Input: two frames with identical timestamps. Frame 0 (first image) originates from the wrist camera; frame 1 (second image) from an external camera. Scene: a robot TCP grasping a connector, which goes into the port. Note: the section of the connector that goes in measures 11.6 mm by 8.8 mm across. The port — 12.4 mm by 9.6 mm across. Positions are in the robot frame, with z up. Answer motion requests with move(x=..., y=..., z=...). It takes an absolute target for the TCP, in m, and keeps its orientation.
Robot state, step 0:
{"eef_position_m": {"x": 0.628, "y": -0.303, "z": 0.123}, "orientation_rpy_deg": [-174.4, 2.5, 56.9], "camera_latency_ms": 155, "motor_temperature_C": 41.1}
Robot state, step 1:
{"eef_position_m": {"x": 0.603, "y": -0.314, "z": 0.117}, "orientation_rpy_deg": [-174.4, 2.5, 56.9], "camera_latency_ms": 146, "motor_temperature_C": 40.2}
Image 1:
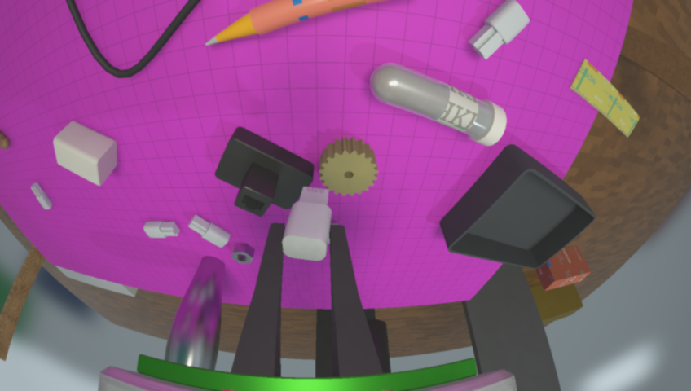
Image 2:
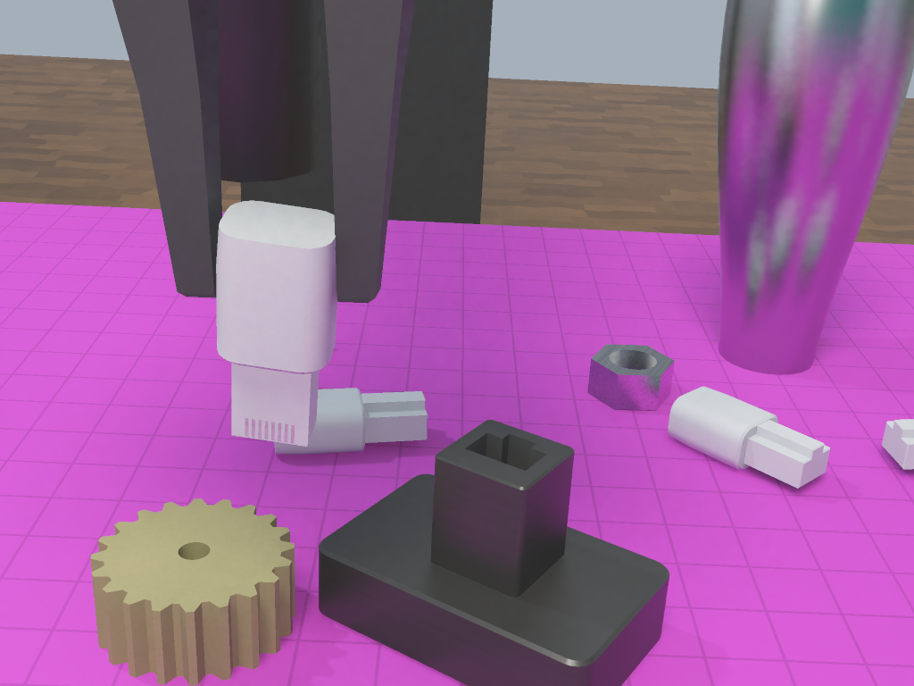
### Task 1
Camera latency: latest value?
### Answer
146 ms
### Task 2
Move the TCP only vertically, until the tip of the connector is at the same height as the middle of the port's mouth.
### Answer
move(x=0.603, y=-0.314, z=0.104)
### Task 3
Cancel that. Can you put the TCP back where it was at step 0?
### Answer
move(x=0.628, y=-0.303, z=0.123)
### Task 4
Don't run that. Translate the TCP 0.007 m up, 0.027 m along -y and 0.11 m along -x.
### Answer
move(x=0.493, y=-0.341, z=0.124)
